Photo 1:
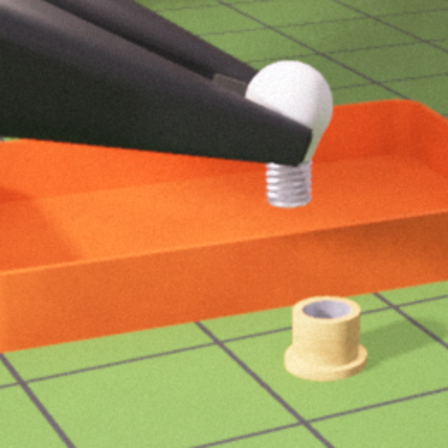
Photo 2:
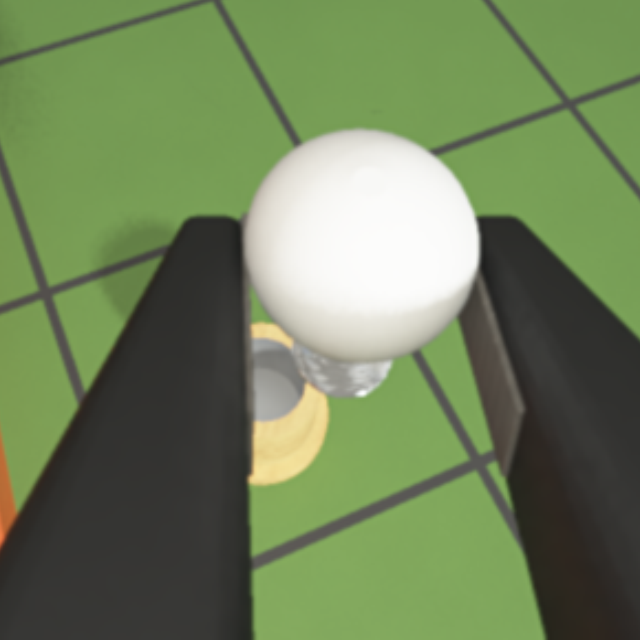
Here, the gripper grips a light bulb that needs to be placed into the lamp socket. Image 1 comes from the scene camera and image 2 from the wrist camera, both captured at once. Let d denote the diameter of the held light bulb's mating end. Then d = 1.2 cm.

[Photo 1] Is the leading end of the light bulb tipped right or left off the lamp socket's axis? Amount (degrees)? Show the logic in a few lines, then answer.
Leading end at [288, 201]
30 mm back along its center line: [289, 89]
If it were straight, that would be at [289, 90]
The difference has a component of 0.3 px left
At about 3.9 px/mm, that's 0.3 / 3.9 = 0.1 mm
Its back end leans asin(0.1 / 30) = 0° that way
Answer: 0°

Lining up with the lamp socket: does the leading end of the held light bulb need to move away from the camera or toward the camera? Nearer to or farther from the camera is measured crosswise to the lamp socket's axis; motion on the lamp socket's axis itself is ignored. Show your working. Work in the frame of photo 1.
Photo 1: leading end at [288, 201], lamp socket at [326, 309]
Photo 2: leading end at [341, 352], lamp socket at [262, 378]
Let g be the gap along the axis, d the offset away from photo 1's camera, and s the offset to the right in photo 1
s ≈ -10.2 mm
In photo 1 it looks 28.1 mm out along the axis: 0.92 g + 0.39 d = 28.1
In photo 2 it looks 9.1 mm across the axis (right is positive): -1.0 d - 0.05 s = 9.1
Solving: g = 34.2 mm, d = -8.6 mm
Answer: Away
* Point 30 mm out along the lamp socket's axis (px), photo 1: [327, 204]
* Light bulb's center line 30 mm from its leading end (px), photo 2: [363, 223]
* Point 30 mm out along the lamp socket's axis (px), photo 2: [269, 287]
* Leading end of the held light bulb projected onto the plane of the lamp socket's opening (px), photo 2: [318, 448]
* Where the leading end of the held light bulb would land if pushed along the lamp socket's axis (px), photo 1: [288, 322]
